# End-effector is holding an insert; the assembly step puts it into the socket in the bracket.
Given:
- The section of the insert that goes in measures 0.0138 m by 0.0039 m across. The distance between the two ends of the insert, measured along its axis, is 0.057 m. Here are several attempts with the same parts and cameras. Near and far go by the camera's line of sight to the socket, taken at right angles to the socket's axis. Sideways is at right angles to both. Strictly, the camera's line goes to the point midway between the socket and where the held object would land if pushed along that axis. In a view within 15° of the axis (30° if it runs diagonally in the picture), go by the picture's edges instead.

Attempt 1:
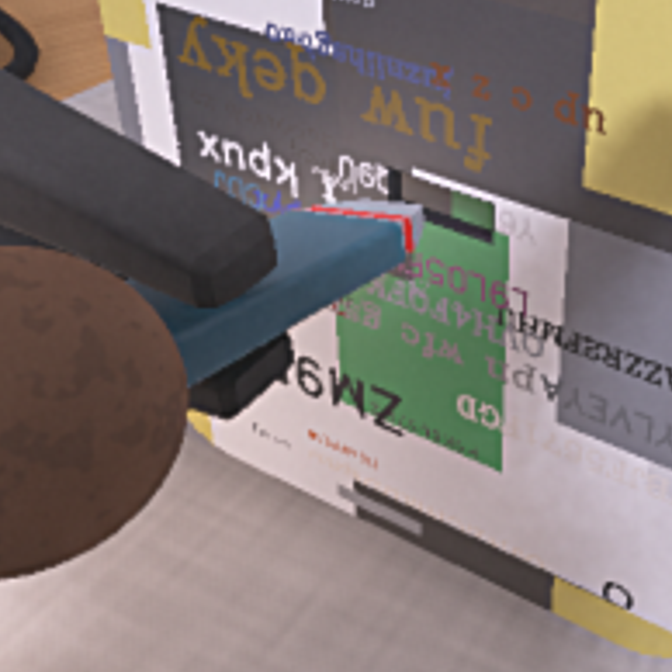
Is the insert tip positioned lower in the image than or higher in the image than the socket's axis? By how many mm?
Higher, 3 mm

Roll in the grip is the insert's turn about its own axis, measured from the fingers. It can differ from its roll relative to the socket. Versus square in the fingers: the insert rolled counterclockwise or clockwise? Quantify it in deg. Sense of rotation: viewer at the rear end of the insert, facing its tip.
Counterclockwise, 12.4°

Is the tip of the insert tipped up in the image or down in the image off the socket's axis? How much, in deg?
Down, 6.3°
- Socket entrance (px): (440, 205)
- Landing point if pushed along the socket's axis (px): (427, 187)

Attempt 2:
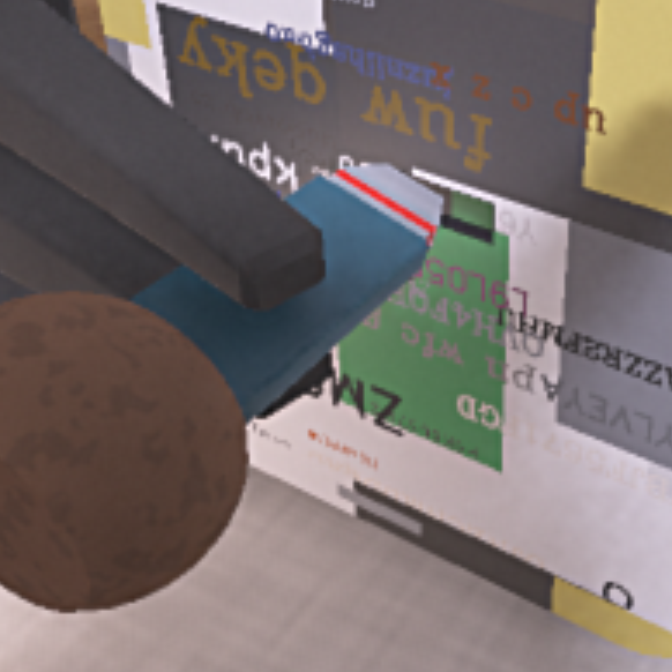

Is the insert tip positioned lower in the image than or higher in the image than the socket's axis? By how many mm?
Higher, 4 mm

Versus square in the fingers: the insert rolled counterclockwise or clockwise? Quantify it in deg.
Clockwise, 16.3°

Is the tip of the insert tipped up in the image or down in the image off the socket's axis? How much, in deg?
Up, 1.6°
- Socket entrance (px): (440, 205)
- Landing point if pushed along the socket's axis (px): (421, 182)

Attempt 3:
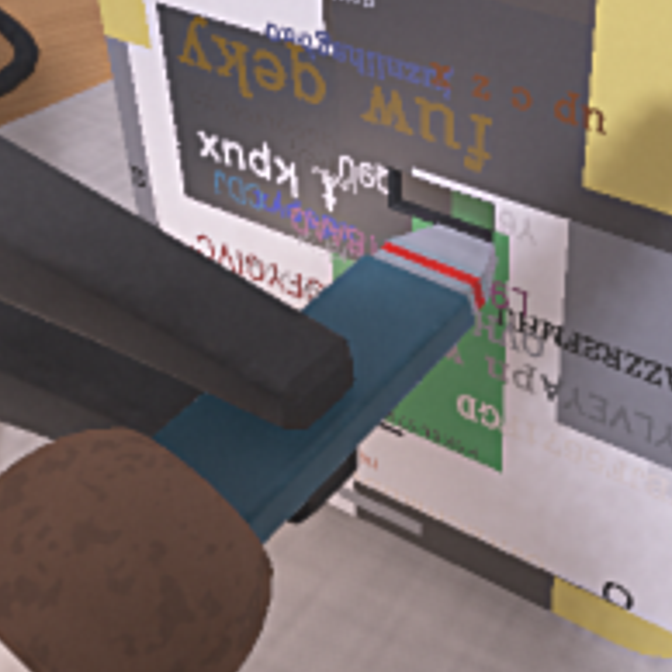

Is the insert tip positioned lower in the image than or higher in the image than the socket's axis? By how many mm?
Lower, 6 mm

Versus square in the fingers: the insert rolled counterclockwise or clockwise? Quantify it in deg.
Counterclockwise, 4.3°

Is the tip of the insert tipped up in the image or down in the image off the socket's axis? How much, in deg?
Up, 3.2°
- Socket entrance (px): (440, 205)
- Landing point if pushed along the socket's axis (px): (488, 224)

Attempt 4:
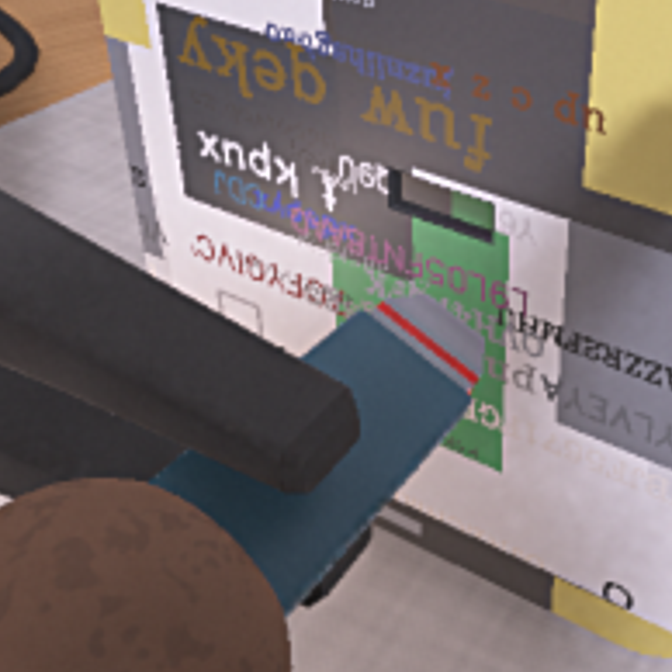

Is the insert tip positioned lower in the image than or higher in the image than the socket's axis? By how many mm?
Lower, 12 mm

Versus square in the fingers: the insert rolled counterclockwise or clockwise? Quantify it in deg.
Clockwise, 24.0°
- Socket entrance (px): (440, 205)
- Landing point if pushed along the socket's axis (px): (502, 275)

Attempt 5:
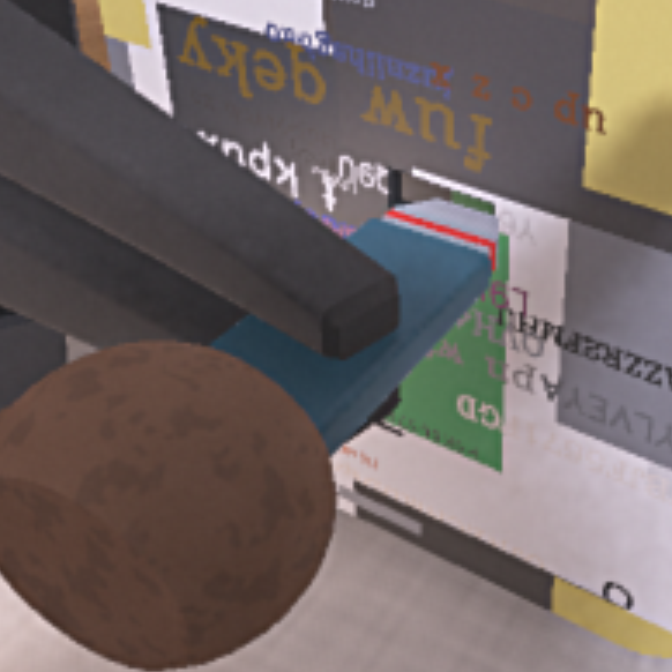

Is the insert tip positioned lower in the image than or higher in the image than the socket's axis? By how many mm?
Lower, 3 mm

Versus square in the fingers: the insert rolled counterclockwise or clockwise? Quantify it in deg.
Clockwise, 0.9°

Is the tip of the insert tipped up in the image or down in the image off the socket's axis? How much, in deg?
Up, 2.4°
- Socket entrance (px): (440, 205)
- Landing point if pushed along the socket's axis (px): (477, 209)
